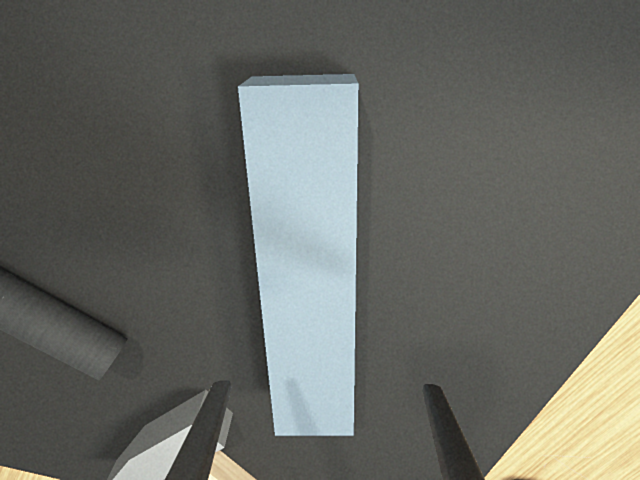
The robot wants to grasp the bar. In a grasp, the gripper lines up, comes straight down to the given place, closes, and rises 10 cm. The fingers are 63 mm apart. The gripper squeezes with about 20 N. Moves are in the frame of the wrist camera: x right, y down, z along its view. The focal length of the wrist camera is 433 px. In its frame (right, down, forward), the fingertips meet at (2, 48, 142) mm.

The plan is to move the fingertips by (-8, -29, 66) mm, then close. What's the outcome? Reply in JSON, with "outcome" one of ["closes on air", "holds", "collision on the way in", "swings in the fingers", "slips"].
{"outcome": "holds"}
